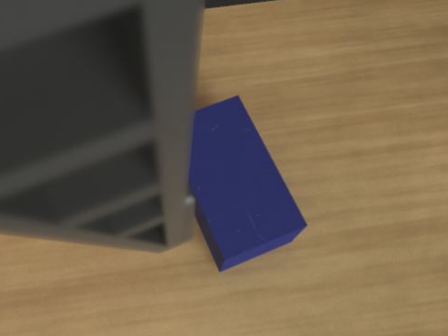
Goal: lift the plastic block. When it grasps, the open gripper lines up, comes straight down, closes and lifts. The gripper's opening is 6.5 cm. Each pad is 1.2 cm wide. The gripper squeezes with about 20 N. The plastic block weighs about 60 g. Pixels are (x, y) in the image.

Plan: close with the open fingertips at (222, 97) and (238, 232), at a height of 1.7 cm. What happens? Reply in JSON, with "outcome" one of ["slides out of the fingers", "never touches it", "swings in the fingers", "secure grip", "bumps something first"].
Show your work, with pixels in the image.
Way in: a finger hits the plastic block at (256, 228).
Answer: {"outcome": "bumps something first"}
